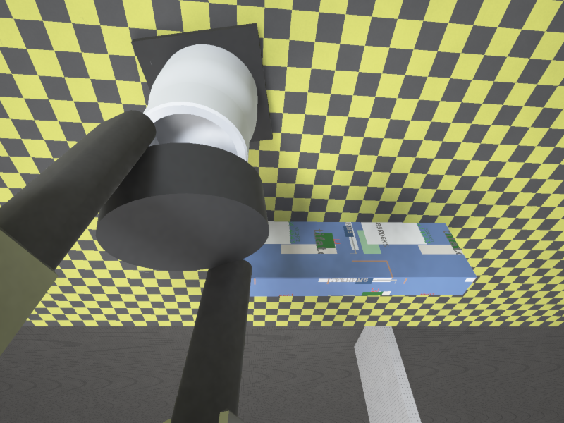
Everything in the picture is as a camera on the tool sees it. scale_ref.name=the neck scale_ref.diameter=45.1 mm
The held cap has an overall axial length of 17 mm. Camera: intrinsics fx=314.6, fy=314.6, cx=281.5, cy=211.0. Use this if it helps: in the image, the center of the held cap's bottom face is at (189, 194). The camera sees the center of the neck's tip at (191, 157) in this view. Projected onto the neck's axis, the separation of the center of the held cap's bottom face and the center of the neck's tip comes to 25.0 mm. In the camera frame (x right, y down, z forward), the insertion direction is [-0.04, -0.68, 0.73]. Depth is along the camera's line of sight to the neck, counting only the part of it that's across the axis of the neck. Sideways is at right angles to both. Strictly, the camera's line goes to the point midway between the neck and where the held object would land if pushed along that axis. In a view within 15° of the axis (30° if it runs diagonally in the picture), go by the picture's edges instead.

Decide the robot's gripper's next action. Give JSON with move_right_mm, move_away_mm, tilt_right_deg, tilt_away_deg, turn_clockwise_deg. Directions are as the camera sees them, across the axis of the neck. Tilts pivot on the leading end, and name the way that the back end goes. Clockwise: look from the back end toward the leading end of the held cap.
{"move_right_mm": -2.9, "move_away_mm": 2.8, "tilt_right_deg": -12, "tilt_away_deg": -12, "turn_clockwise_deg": 0}
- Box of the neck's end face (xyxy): [133, 105, 245, 198]
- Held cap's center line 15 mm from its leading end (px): (188, 234)
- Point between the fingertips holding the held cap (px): (187, 210)
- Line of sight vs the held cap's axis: 55°
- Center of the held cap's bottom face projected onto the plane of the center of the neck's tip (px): (200, 154)
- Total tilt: 17°
